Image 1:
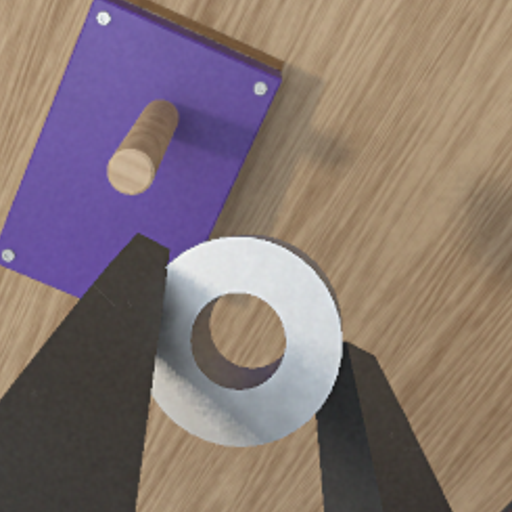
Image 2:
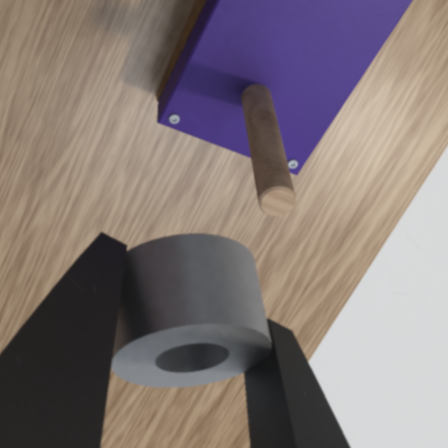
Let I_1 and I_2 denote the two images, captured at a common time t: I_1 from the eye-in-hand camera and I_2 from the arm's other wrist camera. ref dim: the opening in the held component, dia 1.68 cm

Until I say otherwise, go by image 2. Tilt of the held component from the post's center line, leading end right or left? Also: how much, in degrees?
Left, 3.6°
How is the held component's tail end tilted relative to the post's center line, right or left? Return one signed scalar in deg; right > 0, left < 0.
3.6
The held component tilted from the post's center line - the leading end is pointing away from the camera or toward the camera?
Toward
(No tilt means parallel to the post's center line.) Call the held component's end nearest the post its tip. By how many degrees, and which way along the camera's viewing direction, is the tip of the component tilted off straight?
18.9° toward the camera
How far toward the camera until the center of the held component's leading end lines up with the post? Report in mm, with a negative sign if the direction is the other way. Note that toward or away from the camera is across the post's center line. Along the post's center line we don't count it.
-21.5
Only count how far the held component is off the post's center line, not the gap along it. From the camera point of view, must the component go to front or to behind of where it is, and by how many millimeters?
To behind, 21.5 mm
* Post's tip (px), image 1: (130, 172)
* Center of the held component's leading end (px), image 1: (251, 325)
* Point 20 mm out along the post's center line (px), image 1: (117, 195)
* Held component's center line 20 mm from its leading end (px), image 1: (239, 339)
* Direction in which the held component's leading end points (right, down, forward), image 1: [0.12, 0.07, 0.99]
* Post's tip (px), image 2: (277, 203)
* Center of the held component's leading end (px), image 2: (181, 272)
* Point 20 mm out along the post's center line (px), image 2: (285, 244)
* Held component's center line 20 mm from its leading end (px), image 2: (191, 350)
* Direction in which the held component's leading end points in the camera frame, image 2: [-0.12, -0.80, 0.59]
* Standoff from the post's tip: 50.3 mm
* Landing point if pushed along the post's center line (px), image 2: (180, 157)
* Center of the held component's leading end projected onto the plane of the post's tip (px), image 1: (252, 239)
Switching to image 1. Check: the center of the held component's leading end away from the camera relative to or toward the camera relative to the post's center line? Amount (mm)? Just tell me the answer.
Away, 9.6 mm
